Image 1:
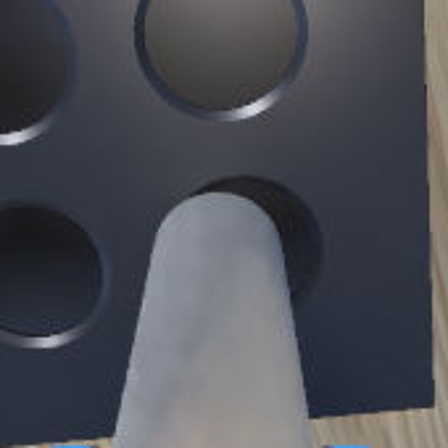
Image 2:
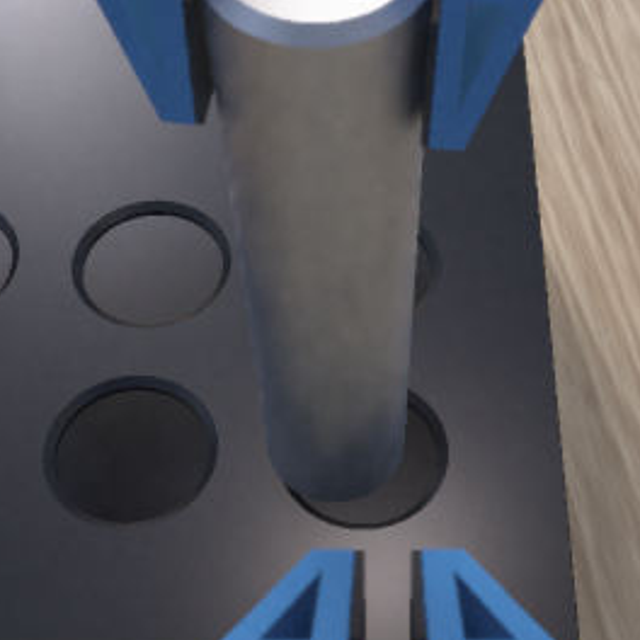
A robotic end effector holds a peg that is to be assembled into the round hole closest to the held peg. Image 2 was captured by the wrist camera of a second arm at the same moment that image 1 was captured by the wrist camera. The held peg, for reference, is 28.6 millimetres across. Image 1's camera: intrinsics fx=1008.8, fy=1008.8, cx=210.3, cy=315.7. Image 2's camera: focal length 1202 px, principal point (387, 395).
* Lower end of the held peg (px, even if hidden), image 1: (217, 251)
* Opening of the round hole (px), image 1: (243, 254)
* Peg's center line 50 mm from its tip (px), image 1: (215, 342)
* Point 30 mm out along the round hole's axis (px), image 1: (247, 303)
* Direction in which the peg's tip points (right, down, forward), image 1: [0.01, -0.38, 0.92]
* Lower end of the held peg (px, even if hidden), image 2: (336, 444)
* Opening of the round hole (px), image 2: (362, 450)
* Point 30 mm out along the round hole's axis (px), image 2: (364, 376)
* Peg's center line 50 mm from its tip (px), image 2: (330, 310)
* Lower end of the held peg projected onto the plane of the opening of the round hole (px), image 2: (336, 445)
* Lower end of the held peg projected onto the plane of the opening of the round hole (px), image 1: (217, 251)

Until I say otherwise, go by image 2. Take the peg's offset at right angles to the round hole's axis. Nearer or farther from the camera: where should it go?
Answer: nearer

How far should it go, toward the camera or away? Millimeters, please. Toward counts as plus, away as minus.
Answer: +1.3 mm

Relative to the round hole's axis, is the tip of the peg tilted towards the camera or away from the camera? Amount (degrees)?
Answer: 0°

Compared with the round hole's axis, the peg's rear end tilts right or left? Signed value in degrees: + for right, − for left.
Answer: -1

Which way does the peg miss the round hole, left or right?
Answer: left

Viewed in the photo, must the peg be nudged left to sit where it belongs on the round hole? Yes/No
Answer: No
